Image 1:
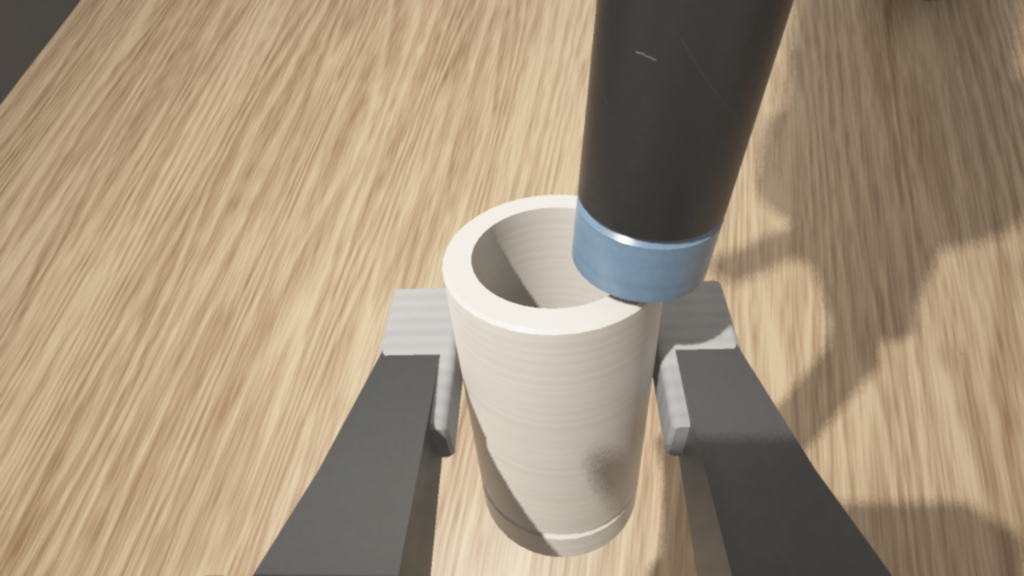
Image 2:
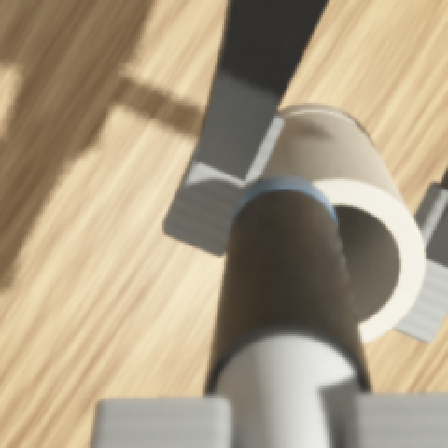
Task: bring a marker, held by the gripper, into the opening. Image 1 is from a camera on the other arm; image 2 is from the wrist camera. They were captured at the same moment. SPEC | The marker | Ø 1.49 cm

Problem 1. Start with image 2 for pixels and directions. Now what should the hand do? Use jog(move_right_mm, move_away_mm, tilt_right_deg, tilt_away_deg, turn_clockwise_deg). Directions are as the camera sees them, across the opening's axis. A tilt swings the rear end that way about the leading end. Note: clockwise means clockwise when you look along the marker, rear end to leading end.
jog(5.6, 8.2, 2, 5, 0)
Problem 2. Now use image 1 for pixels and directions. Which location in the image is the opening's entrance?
(553, 252)
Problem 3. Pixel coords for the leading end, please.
(637, 261)
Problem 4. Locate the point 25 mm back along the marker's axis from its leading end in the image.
(684, 32)
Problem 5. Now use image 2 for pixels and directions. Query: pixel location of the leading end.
(283, 226)
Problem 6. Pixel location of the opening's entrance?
(333, 269)
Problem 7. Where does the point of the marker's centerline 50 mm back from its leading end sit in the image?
(286, 352)
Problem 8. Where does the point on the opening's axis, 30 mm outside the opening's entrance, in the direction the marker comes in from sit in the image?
(356, 358)
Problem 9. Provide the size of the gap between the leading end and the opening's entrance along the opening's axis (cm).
0.07 cm
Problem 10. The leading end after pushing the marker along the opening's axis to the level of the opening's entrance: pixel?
(283, 225)
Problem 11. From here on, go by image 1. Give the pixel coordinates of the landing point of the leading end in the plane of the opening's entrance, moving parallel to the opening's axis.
(637, 266)
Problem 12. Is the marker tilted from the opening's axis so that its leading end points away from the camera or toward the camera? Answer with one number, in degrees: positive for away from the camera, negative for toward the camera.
2
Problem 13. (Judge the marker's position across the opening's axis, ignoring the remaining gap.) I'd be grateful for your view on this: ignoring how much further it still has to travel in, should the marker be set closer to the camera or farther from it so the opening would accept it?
farther
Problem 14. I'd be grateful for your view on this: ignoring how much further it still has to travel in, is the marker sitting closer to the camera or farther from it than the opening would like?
closer
